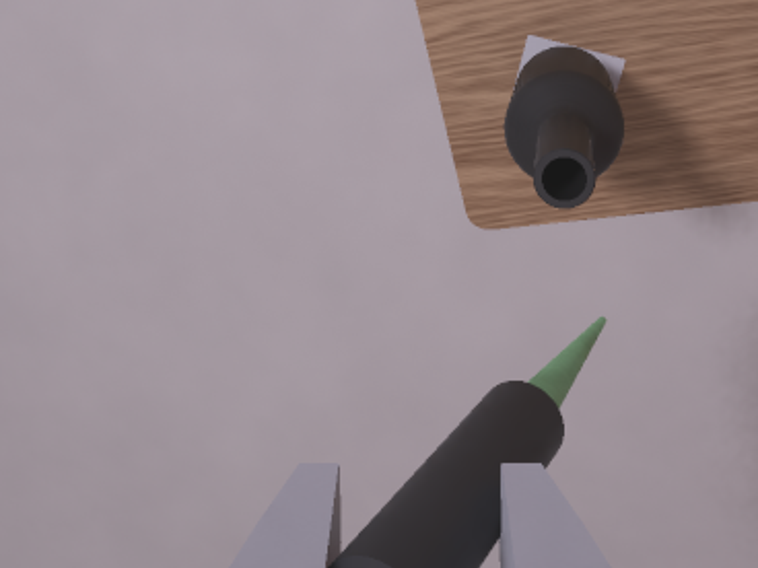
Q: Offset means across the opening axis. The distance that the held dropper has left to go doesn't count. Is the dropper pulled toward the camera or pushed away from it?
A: pushed

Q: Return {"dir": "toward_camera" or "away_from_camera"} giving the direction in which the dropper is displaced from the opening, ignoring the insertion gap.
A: {"dir": "away_from_camera"}

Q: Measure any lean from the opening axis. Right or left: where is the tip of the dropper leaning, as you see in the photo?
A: right

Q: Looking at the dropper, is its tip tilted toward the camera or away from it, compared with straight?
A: away

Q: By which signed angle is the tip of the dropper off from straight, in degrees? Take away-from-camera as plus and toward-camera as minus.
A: +2°

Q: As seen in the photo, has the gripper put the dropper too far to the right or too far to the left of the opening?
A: It has put it too far to the right.

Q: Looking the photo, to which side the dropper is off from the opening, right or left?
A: Right

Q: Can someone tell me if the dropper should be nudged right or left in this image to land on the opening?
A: It should be nudged left.
